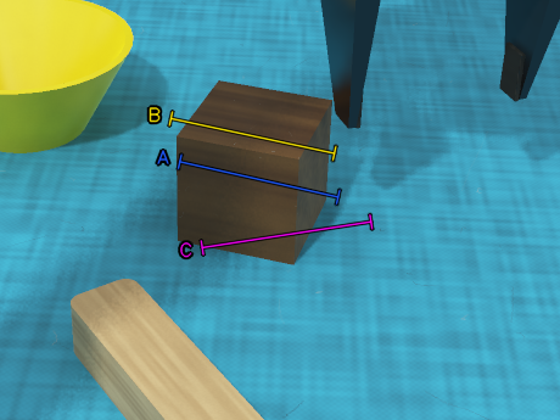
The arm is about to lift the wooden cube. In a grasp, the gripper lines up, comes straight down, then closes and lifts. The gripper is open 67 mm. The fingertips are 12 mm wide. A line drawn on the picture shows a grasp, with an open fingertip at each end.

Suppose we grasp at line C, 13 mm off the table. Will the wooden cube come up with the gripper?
No.
